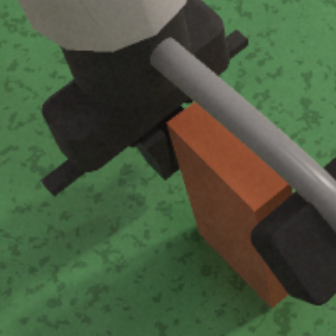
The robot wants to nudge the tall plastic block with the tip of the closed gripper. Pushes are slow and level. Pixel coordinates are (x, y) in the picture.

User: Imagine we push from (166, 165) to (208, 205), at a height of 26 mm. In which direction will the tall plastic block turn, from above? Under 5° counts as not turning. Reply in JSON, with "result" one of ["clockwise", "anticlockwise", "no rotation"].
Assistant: {"result": "no rotation"}
